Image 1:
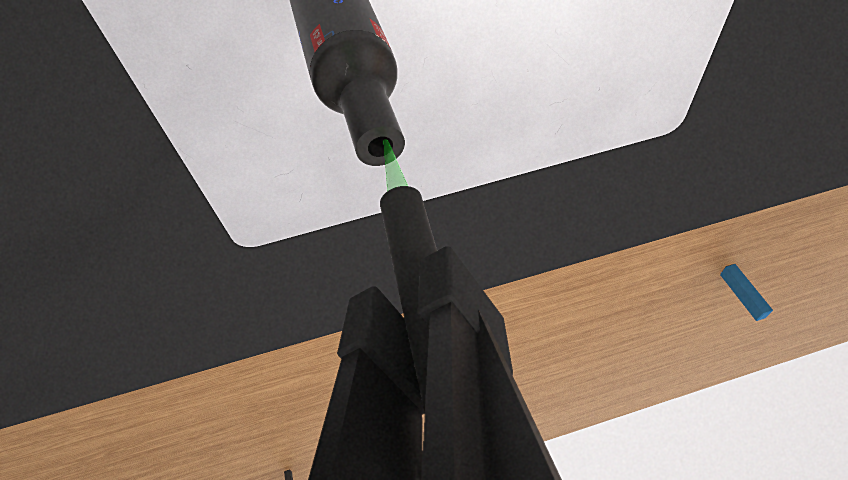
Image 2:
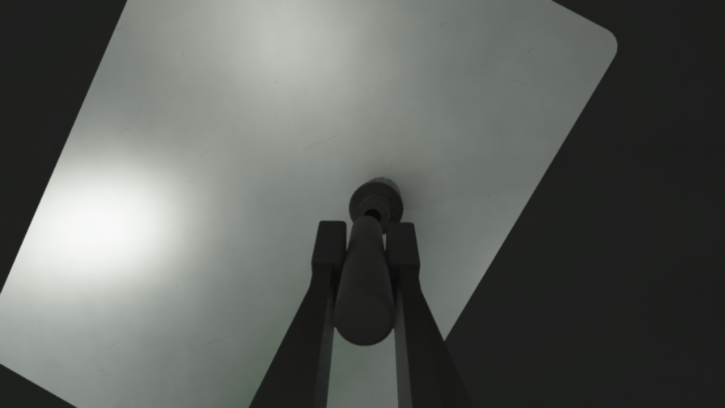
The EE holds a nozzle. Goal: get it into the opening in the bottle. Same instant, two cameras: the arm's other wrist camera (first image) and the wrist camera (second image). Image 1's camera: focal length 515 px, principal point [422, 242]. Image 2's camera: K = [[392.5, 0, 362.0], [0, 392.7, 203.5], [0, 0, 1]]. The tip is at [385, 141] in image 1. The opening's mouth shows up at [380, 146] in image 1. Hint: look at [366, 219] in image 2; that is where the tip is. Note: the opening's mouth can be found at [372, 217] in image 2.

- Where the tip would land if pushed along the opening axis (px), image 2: [366, 219]
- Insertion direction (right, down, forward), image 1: [-0.28, -0.76, 0.59]
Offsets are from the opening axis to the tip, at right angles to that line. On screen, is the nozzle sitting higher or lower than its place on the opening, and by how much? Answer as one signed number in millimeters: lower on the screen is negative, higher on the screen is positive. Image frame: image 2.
-0.7 mm
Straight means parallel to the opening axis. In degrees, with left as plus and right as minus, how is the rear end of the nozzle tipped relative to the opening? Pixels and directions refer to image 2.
-3.6°
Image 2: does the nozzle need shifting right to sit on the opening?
yes
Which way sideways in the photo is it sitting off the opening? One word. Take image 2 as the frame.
left
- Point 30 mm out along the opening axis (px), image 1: [410, 229]
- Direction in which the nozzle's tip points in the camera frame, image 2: [0.01, -0.13, 0.99]
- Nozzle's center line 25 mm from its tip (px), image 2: [366, 231]
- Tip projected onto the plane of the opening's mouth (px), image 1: [385, 140]
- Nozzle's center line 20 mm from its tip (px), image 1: [399, 194]
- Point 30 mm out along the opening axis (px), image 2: [367, 229]
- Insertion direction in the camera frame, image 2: [0.08, -0.09, 0.99]
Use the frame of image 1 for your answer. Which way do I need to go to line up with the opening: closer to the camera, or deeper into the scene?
Deeper into the scene.
